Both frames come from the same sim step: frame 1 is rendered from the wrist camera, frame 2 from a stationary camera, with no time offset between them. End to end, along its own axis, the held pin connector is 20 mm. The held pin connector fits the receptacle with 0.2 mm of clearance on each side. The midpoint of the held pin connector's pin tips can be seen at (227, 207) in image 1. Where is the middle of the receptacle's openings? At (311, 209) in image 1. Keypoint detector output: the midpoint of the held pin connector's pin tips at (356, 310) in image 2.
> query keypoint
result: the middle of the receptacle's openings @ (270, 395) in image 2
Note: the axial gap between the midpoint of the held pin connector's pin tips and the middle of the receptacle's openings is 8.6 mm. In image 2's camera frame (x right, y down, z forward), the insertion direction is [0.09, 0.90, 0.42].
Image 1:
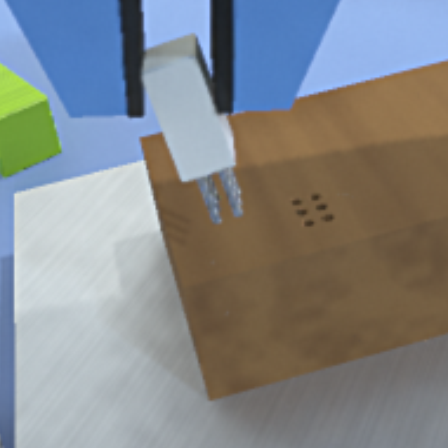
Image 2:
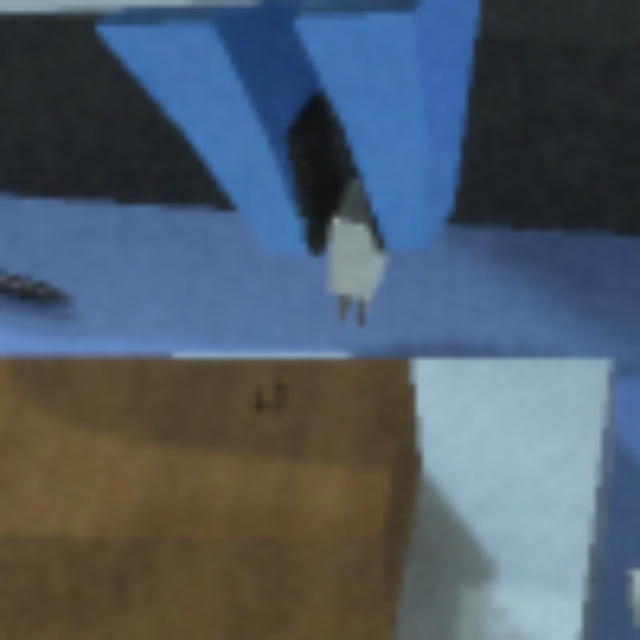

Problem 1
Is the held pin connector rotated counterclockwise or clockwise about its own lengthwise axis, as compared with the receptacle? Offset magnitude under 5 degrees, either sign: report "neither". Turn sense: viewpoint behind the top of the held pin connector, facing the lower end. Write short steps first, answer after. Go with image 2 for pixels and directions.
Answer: Across its lower end, its midline runs from (344, 307) to (367, 313)
Matched to the receptacle, that would run from (344, 309) to (367, 311)
So it's rolled about 10° clockwise
Final answer: Clockwise

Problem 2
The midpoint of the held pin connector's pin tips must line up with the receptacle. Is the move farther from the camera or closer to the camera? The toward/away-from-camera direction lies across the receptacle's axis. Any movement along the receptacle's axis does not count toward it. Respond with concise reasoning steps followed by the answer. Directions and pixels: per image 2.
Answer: Image 2: lower end at (356, 310), receptacle at (270, 395)
Image 1: lower end at (227, 207), receptacle at (311, 209)
Let g be the gap along the axis, d the offset away from image 2's camera, and s the offset to the right in image 2
s ≈ 12.8 mm
In image 2 it looks 10.1 mm out along the axis: 0.8 g + 0.6 d - 0.01 s = 10.1
In image 1 it looks 1.3 mm out along the axis: 0.82 g - 0.52 d - 0.23 s = 1.3
Solving: g = 8.7 mm, d = 5.5 mm
Final answer: Closer

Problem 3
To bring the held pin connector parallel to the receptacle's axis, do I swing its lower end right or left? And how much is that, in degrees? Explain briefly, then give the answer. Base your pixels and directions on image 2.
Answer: Lower end at (356, 310)
10 mm back along its center line: (359, 256)
If it were straight, that would be at (350, 249)
The difference has a component of 8.2 px right
At about 7.36 px/mm, that's 8.2 / 7.36 = 1.1 mm
Its top leans asin(1.1 / 10) = 6° that way, so its lower end points left
Final answer: Right, 6 degrees

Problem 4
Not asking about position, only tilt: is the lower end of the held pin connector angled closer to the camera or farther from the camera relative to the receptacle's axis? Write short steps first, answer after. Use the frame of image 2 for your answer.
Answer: Lower end at (356, 310)
10 mm back along its center line: (359, 256)
If it were straight, that would be at (350, 249)
The difference has a component of 6.8 px closer to the camera
At about 4.29 px/mm, that's 6.8 / 4.29 = 1.6 mm
Its top leans asin(1.6 / 10) = 9° that way, so its lower end points farther from the camera
Final answer: Farther

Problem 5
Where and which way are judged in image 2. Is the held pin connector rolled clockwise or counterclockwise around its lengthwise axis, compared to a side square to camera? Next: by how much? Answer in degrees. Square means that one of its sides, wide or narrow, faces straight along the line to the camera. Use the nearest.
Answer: Can't tell exactly from this view: somewhere between 28 degrees clockwise and 27 degrees counterclockwise. I'd look again from closer, or from another side.

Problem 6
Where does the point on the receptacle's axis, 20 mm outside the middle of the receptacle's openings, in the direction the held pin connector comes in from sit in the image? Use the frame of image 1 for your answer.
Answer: (291, 69)

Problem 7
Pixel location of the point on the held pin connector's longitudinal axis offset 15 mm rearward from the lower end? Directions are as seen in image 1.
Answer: (183, 91)

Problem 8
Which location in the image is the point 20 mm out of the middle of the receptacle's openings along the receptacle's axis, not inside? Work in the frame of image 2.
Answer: (257, 274)

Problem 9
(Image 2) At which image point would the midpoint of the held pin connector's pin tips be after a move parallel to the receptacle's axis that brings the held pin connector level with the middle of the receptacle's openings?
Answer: (361, 362)

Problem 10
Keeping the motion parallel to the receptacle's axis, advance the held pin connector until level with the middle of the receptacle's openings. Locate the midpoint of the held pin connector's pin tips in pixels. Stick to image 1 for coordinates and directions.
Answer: (239, 267)
